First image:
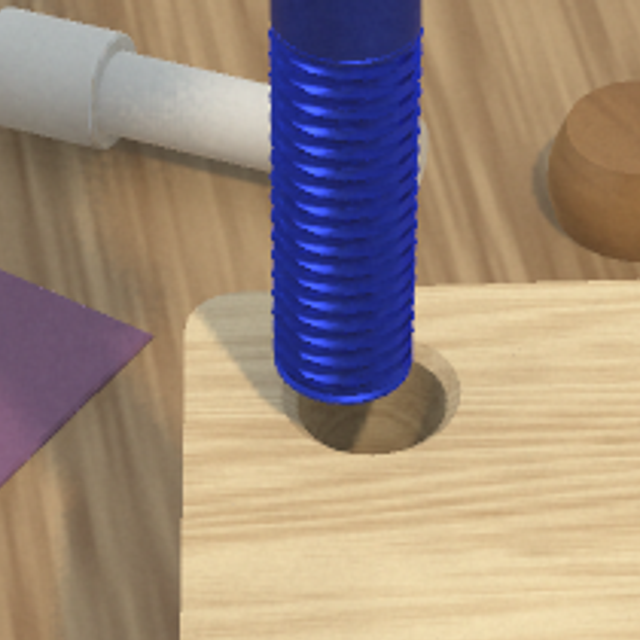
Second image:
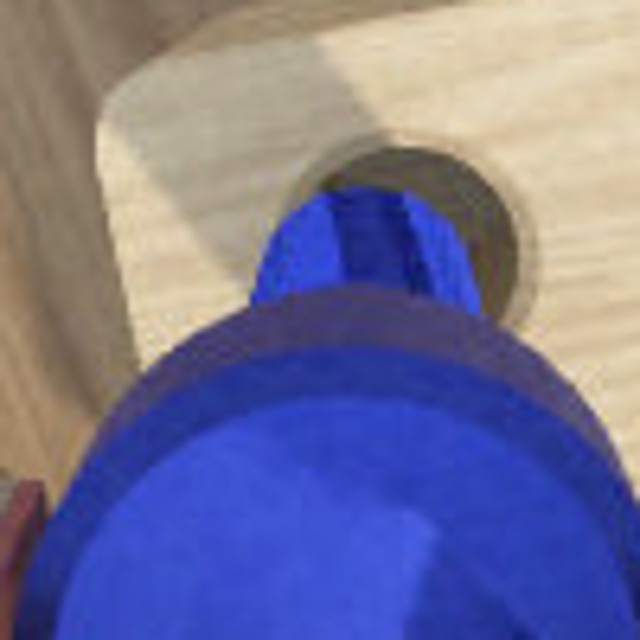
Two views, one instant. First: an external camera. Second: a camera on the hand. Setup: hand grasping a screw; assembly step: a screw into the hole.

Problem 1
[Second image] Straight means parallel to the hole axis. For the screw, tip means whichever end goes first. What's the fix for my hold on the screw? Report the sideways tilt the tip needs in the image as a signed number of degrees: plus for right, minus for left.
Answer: 3°
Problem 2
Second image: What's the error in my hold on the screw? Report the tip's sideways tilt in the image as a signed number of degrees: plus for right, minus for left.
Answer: -3°
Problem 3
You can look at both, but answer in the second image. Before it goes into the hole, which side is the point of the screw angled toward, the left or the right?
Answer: It's angled toward the left.
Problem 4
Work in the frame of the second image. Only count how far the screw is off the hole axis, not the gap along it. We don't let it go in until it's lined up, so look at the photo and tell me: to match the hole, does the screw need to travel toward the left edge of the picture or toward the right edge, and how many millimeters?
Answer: Toward the right edge, 3.5 mm
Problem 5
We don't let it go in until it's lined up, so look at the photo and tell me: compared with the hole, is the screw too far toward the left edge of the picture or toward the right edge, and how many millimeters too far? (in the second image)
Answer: Toward the left edge, 3.5 mm
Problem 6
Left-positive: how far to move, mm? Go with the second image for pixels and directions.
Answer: -3.5 mm
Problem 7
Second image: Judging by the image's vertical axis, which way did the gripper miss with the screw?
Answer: Down
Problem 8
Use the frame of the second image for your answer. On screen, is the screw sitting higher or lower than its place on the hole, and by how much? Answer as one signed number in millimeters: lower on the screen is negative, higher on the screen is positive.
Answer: -1.4 mm
